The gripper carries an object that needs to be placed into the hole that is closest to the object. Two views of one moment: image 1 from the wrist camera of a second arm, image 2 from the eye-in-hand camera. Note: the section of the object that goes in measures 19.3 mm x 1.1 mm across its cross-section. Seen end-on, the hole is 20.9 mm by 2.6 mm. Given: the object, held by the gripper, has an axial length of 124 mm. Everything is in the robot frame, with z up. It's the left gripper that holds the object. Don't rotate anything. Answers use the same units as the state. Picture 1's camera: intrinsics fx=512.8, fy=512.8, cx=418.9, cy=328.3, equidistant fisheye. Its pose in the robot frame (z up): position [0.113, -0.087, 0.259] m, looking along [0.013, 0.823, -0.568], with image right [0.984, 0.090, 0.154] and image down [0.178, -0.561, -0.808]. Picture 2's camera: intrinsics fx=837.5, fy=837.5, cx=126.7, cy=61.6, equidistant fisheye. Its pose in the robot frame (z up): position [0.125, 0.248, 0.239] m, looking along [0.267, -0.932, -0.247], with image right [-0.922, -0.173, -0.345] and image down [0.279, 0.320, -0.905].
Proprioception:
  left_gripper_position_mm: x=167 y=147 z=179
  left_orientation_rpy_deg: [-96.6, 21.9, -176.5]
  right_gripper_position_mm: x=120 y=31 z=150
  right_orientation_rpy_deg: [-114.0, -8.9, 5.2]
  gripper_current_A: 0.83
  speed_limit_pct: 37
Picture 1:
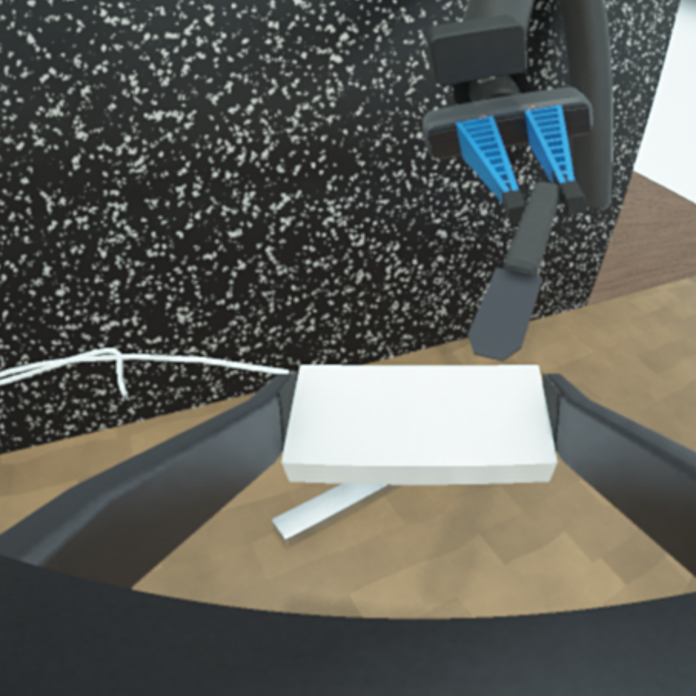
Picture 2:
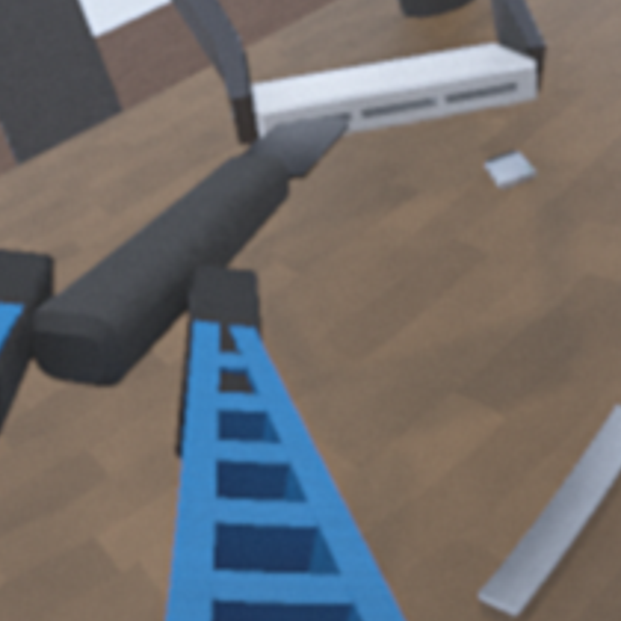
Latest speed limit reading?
37%
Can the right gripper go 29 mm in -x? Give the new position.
x=91 y=31 z=150
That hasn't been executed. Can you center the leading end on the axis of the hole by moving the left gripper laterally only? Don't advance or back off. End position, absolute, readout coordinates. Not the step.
x=168 y=147 z=177
